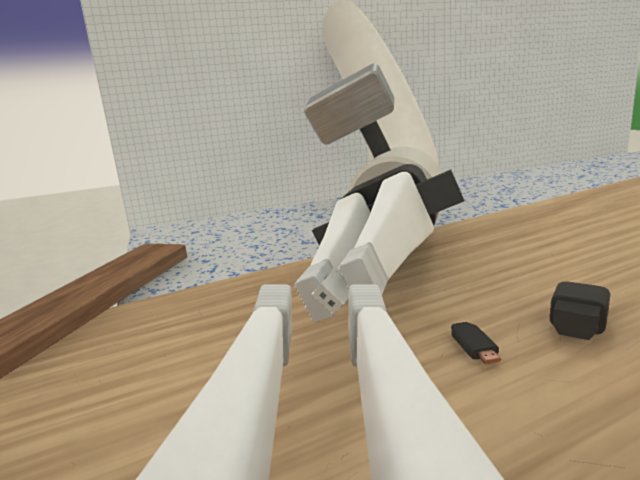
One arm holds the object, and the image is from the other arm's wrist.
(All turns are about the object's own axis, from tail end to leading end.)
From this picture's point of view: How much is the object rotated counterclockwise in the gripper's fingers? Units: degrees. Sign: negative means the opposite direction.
24
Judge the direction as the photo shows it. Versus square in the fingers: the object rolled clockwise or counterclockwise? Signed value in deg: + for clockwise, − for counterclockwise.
-24
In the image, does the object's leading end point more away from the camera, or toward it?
toward
